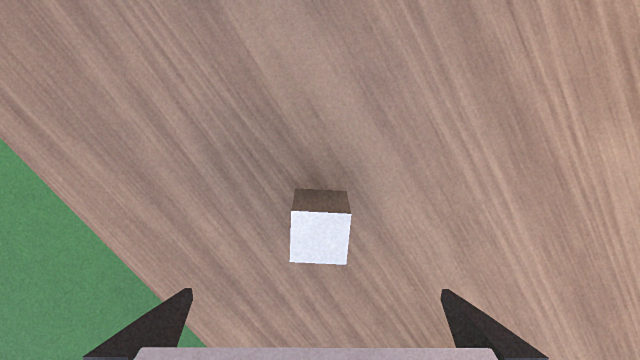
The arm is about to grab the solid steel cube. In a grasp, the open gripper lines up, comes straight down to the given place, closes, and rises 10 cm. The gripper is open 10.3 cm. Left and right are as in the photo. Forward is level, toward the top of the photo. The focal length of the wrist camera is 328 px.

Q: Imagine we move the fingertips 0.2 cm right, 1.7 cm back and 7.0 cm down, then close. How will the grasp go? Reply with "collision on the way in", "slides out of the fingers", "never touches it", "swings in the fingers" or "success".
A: never touches it

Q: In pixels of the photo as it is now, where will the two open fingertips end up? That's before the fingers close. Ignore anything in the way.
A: [238, 239] and [401, 240]

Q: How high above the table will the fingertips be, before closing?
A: 4.4 cm
